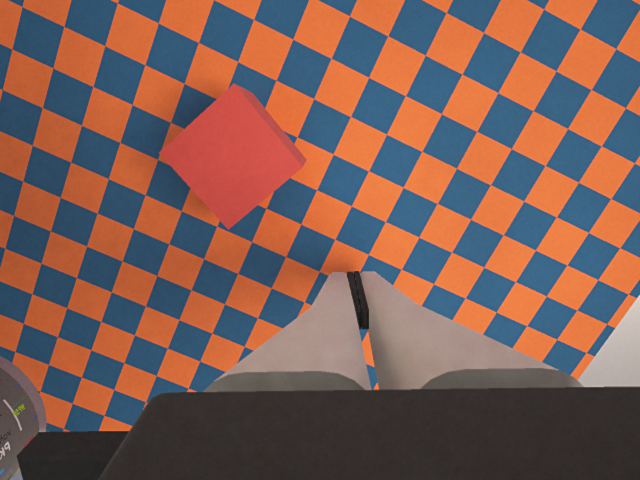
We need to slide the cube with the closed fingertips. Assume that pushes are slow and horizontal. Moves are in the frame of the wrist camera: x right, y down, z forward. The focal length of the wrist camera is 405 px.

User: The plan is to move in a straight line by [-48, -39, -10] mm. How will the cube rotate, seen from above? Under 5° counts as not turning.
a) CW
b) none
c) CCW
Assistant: a

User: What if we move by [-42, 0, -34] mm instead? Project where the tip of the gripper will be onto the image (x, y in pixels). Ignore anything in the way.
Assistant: [216, 289]

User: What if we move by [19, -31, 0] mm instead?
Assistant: [405, 197]

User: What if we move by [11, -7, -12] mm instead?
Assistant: [387, 260]
